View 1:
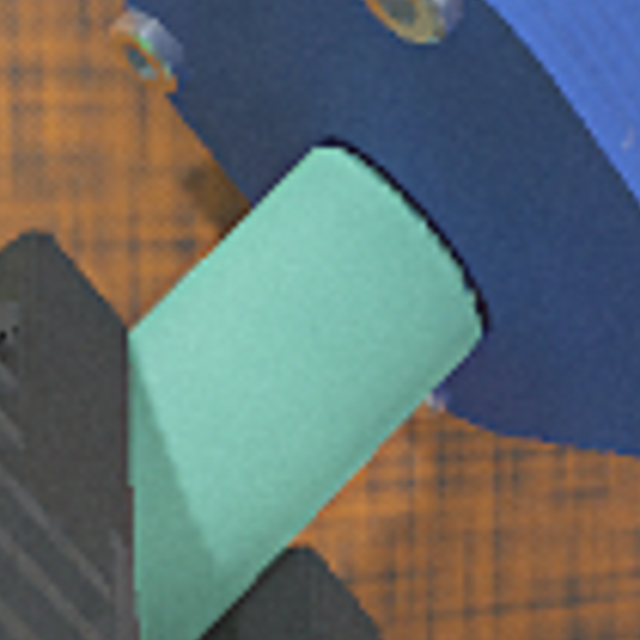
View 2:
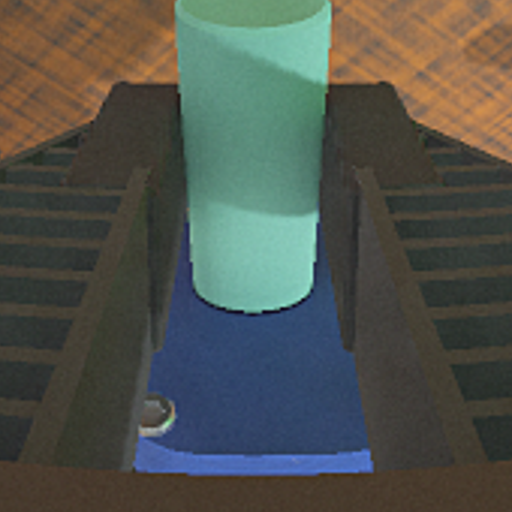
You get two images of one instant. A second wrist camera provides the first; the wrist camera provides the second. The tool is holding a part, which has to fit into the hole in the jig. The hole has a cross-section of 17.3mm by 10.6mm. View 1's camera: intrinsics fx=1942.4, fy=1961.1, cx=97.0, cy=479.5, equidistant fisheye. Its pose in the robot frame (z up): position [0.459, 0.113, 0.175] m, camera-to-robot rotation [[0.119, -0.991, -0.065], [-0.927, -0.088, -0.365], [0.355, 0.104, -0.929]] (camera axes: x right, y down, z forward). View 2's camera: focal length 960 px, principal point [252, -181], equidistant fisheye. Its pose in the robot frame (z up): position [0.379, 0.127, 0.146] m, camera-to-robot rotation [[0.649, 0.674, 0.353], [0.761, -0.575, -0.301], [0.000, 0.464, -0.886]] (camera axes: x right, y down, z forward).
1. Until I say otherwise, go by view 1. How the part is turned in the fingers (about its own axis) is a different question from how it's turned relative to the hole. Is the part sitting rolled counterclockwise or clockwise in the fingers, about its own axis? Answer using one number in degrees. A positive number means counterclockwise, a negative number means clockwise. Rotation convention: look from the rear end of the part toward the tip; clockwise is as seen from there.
0

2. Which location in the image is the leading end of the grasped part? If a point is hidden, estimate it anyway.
[404, 240]

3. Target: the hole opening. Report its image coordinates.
[405, 238]

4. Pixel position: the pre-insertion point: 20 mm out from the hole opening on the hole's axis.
[196, 454]

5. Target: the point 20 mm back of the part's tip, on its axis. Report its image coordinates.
[194, 456]

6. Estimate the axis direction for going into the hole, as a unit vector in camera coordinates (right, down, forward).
[0.69, -0.70, 0.19]

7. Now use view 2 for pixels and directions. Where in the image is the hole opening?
[252, 285]

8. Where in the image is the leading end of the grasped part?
[252, 285]

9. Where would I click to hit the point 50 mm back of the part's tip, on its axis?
[252, 22]

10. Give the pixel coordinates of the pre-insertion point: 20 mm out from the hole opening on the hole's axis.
[252, 199]

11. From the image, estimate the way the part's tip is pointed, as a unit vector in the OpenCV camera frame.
[0.00, 0.89, 0.46]

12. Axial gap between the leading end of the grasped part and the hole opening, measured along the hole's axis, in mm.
0 mm

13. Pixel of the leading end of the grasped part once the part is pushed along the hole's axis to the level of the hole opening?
[252, 285]

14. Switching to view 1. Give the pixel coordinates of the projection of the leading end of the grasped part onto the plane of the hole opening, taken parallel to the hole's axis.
[405, 238]

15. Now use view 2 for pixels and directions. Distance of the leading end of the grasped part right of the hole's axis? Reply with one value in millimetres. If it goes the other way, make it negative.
0
